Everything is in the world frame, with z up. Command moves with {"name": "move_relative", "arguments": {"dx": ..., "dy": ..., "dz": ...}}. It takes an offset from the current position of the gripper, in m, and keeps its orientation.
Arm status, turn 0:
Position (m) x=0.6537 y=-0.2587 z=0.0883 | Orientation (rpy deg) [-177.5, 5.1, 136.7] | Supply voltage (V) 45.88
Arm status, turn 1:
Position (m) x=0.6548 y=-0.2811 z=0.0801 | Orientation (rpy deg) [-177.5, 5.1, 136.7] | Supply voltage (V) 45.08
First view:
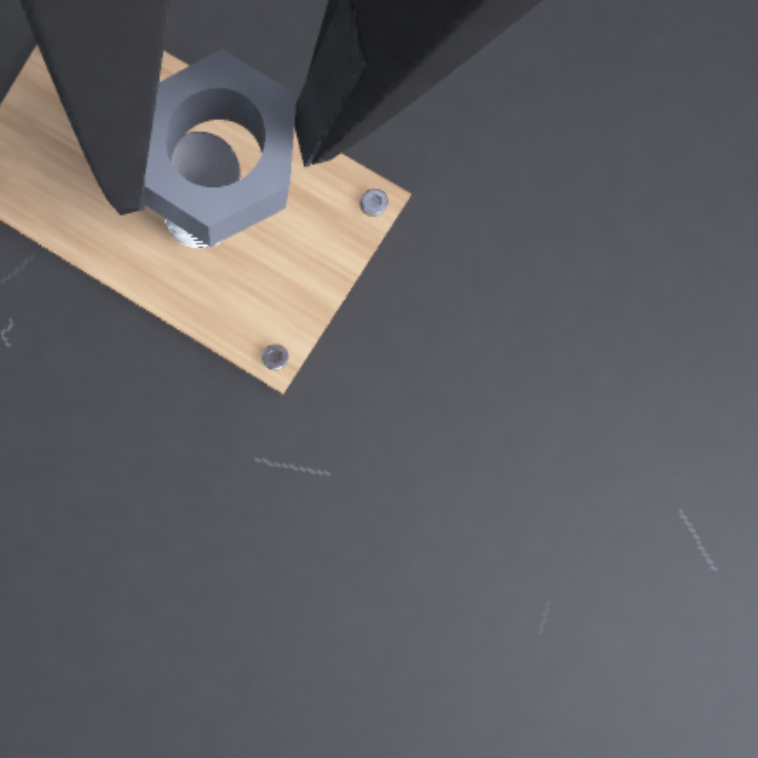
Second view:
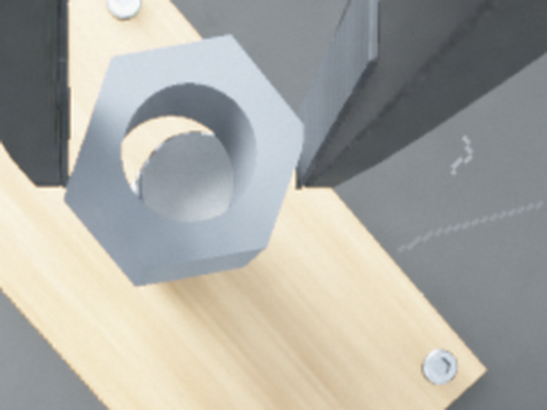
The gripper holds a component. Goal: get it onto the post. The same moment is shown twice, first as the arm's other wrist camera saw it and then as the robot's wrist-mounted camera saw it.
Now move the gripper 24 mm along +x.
{"name": "move_relative", "arguments": {"dx": 0.0240, "dy": 0.0000, "dz": 0.0000}}
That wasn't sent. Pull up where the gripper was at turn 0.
x=0.6537 y=-0.2587 z=0.0883
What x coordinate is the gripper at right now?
0.6548
